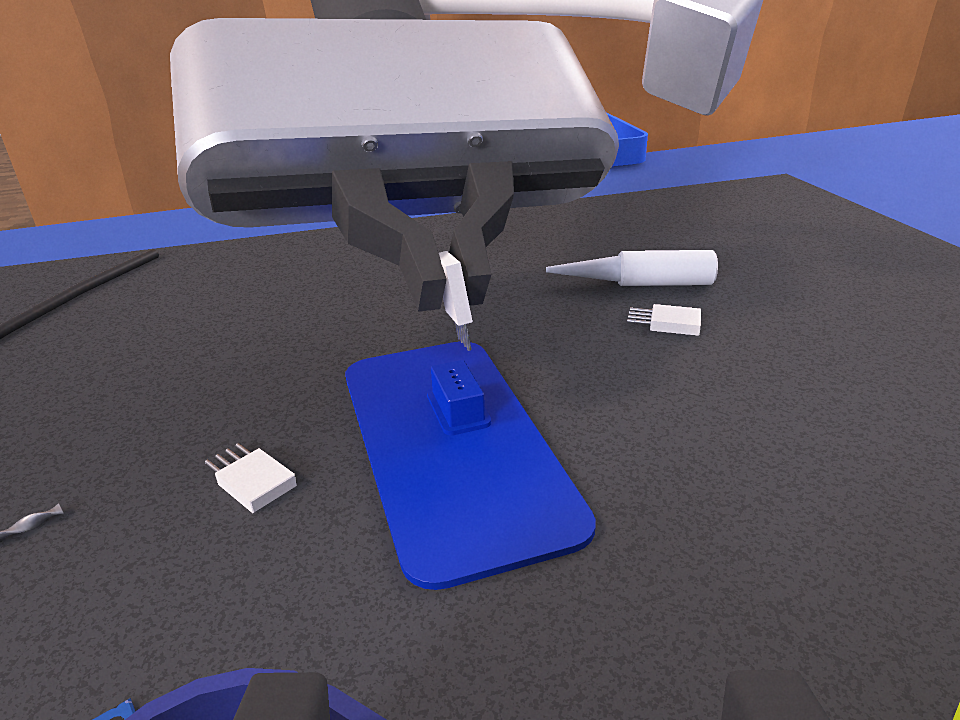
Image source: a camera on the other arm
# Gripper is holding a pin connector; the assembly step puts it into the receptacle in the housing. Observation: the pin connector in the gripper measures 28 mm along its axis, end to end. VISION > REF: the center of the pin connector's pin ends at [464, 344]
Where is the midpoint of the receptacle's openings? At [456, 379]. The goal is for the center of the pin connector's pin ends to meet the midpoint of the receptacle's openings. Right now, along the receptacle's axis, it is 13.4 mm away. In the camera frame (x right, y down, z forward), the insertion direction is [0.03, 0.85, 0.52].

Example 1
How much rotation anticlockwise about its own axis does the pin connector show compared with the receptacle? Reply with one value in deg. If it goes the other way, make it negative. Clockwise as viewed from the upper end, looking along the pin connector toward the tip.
0
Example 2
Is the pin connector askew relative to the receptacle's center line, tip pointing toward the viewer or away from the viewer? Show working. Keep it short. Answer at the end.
If it were straight, the pin connector would be seen about 60° from end-on
It's seen about 67° from end-on
Its upper end leans 67 - 60 = 7° away from the viewer, so its tip points toward the viewer
=> toward
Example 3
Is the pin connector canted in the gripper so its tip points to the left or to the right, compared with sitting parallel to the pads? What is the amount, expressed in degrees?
right, 10°
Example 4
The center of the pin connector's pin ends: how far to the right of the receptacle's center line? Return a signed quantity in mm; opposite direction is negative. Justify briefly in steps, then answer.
Tip at [464, 344], receptacle at [456, 379]
Gap along the axis ≈ 13.4 mm
Pushed straight in, it lands at [466, 380]
Its miss has a component of 10.0 px to the right
Scale that way ≈ 3.09 px/mm
Offset = 10.0 / 3.09 = 3.2 mm
=> 3.2
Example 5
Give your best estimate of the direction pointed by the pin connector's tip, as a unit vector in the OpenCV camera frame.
[0.18, 0.89, 0.42]
